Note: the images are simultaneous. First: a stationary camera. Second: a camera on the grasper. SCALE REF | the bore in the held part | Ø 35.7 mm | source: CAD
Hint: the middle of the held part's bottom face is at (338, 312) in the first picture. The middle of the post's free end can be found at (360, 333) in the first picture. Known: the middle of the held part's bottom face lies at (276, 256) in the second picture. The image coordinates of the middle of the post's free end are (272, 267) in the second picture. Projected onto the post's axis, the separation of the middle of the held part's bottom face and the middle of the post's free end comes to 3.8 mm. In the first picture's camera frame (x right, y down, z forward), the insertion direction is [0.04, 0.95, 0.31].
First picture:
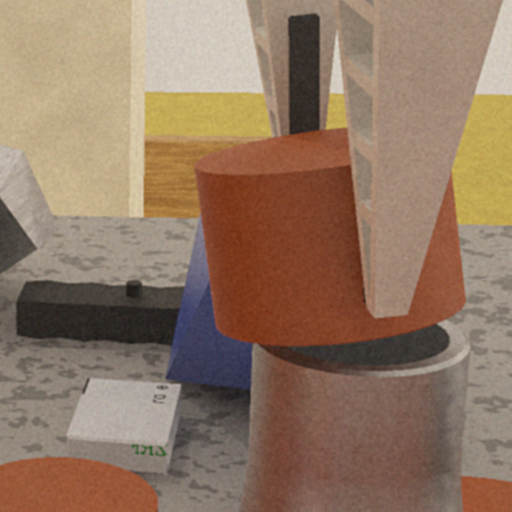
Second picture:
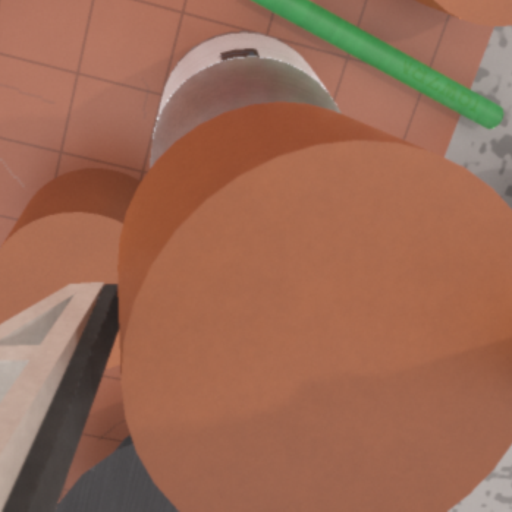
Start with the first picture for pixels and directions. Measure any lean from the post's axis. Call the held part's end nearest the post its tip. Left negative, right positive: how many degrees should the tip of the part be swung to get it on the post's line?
-9°

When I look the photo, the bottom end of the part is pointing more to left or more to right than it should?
right

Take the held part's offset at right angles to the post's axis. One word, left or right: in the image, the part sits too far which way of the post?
left

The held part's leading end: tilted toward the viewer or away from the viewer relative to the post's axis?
Toward
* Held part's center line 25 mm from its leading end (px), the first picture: (320, 164)
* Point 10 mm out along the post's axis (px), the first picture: (363, 276)
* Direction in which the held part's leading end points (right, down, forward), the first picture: [0.17, 0.97, 0.17]
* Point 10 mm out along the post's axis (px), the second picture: (280, 307)
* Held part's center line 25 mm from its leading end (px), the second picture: (339, 346)
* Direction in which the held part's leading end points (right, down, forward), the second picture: [-0.20, -0.18, 0.96]
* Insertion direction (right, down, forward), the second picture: [-0.07, -0.31, 0.95]
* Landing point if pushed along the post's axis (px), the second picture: (273, 242)
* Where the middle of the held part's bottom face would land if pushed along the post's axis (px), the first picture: (337, 334)

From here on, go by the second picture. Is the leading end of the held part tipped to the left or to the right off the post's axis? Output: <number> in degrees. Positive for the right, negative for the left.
-9
